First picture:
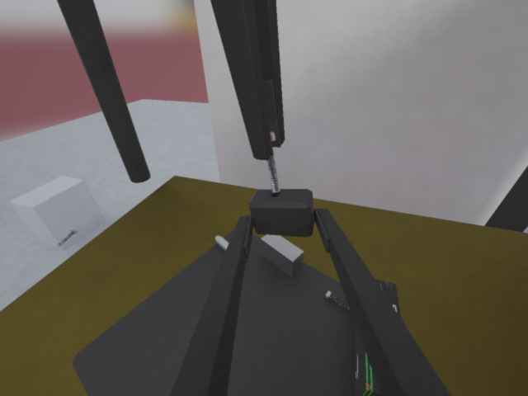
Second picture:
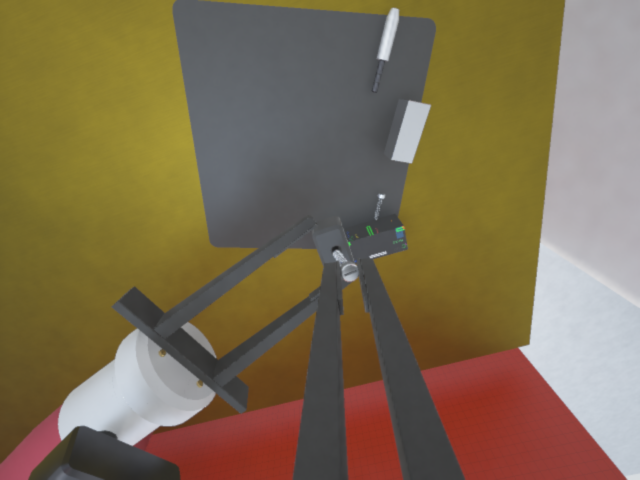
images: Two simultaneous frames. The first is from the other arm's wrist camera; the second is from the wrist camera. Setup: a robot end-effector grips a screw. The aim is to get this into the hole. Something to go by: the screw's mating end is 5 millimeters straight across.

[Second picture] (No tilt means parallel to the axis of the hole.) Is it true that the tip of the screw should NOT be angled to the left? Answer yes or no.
yes

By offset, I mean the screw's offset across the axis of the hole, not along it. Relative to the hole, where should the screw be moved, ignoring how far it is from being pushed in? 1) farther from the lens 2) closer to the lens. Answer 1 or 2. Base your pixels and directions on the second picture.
2

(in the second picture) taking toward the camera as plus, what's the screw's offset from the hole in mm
-1.3 mm

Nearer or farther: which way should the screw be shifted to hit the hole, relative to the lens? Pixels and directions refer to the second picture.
Nearer

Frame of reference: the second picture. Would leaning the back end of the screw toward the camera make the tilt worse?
Yes

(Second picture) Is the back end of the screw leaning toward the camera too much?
Yes
